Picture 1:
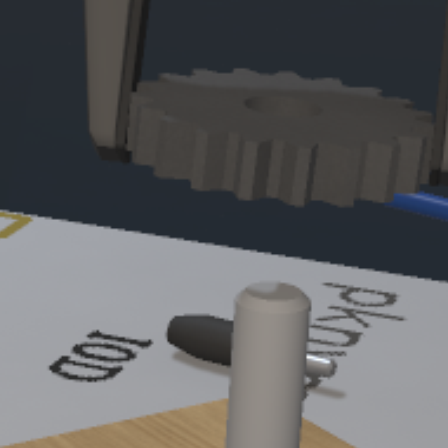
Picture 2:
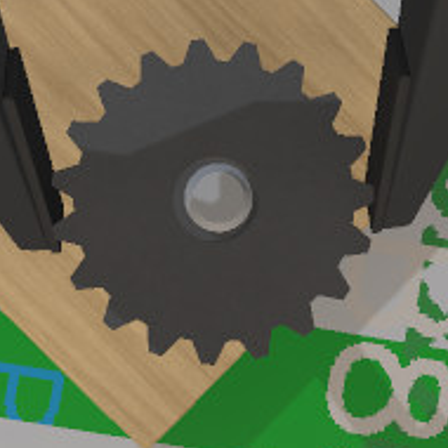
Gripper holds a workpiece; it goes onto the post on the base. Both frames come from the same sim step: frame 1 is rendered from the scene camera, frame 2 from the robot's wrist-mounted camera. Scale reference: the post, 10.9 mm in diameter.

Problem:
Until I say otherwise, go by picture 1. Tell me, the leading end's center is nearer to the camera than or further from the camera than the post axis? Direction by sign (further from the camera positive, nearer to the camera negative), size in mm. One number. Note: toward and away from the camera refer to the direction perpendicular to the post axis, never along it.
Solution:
0.1
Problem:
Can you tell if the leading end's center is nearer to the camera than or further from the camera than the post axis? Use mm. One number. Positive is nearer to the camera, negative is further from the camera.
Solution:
-0.1
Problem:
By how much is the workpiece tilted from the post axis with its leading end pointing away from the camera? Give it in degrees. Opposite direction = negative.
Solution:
-1
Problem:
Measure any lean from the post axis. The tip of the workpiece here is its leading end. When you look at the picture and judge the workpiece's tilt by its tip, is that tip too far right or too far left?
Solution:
The tip is too far left.
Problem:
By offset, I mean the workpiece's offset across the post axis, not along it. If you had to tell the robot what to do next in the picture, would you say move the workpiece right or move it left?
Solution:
I'd say move it right.
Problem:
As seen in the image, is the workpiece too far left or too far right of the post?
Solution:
Too far left
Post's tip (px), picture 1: [273, 291]
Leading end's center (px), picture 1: [276, 161]
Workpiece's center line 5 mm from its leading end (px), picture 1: [280, 126]
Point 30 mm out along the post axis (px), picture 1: [288, 85]
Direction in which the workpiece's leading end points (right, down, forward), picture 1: [-0.07, 0.91, 0.40]
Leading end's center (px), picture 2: [212, 200]
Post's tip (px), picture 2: [218, 197]
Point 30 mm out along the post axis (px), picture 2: [220, 201]
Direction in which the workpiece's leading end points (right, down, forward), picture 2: [-0.10, 0.07, 0.99]
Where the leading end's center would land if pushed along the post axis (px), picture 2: [212, 198]
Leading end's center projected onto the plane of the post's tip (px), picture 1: [266, 290]
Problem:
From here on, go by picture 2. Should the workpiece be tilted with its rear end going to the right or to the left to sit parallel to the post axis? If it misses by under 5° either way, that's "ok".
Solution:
ok
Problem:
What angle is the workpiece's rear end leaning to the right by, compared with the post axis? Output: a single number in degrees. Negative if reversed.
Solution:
3
